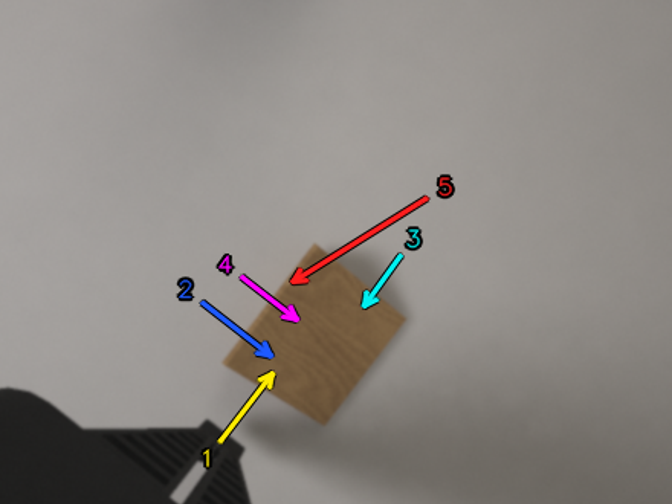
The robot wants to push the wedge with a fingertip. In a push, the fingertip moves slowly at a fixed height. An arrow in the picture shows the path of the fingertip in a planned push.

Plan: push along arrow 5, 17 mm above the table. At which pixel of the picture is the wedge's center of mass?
(307, 328)

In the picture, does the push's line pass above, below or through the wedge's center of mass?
Above it

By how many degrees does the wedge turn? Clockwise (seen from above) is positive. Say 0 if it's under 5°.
-18
